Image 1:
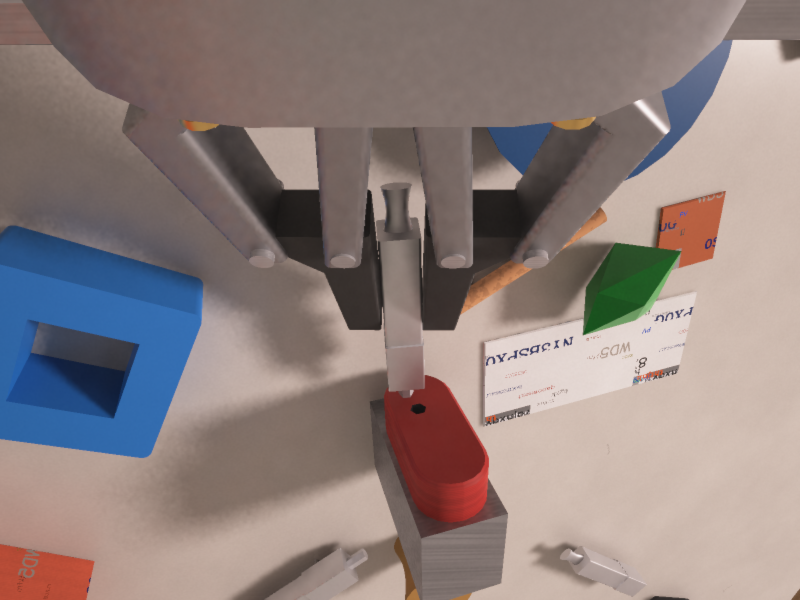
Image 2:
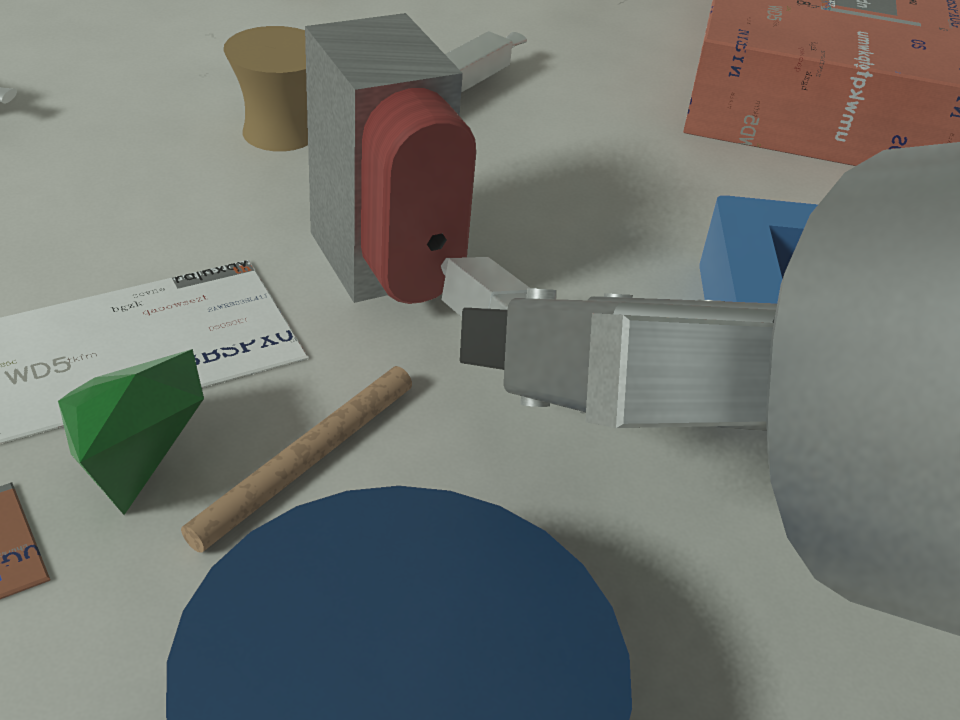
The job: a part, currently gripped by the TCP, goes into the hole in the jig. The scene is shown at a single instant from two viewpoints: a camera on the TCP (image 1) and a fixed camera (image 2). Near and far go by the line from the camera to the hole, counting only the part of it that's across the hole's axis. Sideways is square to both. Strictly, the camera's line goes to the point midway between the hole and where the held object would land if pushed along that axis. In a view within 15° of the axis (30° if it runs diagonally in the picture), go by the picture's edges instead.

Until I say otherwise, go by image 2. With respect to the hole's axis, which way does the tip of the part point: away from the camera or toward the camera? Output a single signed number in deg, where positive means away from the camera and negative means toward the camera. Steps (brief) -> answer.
Tip at x=448, y=265
20 mm back along its center line: x=496, y=303
If it were straight, that would be at x=490, y=321
The difference has a component of 8.9 px toward the camera
At about 3.32 px/mm, that's 8.9 / 3.32 = 2.7 mm
Its rear end leans asin(2.7 / 20) = 8° that way, so its tip points away from the camera
So: 8
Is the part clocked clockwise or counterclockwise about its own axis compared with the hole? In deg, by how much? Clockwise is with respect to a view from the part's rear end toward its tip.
clockwise, 12°
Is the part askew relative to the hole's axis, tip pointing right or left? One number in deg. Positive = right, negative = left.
-9
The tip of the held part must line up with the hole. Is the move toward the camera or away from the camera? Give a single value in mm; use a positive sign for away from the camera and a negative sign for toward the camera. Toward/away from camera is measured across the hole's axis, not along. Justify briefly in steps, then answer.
Image 2: tip at x=448, y=265, hole at x=436, y=242
Image 1: tip at x=406, y=392, hole at x=418, y=408
Let g be the gap along the axis, d the offset away from image 2's camera, and s the offset to the right in image 2
s ≈ -0.9 mm
In image 2 it looks 5.6 mm out along the axis: 0.68 g + 0.73 d = 5.6
In image 1 it looks -3.5 mm across the axis (right is positive): -0.76 d - 0.65 s = -3.5
Solving: g = 2.5 mm, d = 5.4 mm
So: -5.4
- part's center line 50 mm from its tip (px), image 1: x=399, y=256
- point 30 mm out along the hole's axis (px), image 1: x=416, y=320
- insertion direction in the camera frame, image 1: [0.03, 0.86, 0.50]
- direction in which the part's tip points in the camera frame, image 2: [-0.49, -0.45, 0.75]
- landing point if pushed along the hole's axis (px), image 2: x=444, y=259
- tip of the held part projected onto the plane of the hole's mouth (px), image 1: x=406, y=399
